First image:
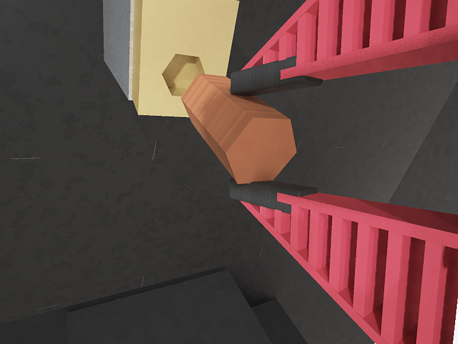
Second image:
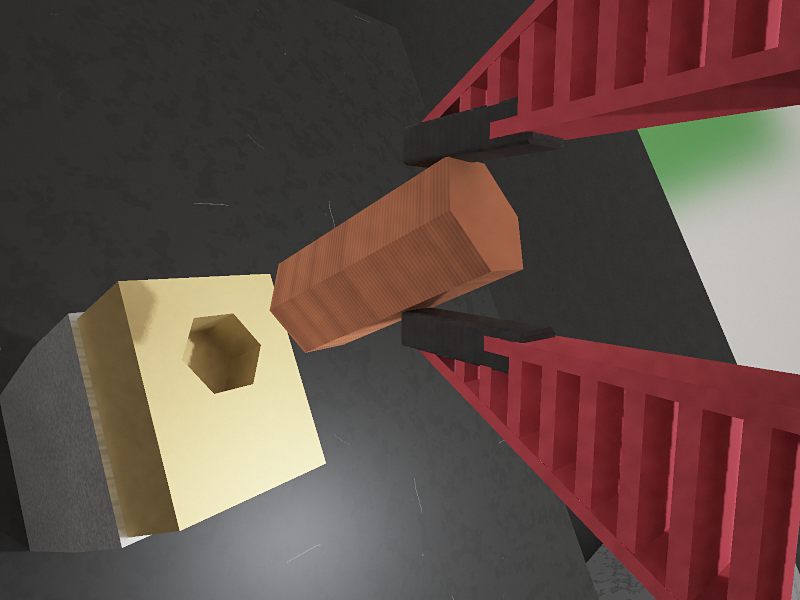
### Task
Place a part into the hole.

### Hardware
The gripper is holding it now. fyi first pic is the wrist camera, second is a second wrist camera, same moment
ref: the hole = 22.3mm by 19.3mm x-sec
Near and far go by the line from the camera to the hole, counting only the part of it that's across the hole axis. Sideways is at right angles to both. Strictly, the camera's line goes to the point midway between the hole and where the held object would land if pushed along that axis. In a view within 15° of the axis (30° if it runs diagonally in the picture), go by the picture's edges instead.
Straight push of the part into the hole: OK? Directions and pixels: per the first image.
Yes. It's lined up and straight, so slide it straight in.
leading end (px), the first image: [208, 100]
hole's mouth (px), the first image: [185, 76]
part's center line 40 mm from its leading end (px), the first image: [256, 145]
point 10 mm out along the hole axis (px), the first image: [190, 82]
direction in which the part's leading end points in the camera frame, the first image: [-0.38, -0.51, 0.77]
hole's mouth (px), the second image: [224, 351]
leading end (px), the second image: [312, 305]
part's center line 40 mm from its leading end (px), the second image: [466, 224]
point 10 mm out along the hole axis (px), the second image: [245, 340]
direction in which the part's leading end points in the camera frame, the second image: [-0.73, 0.33, 0.60]
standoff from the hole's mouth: 35 mm
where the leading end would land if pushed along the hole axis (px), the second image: [224, 351]
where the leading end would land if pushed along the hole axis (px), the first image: [184, 76]
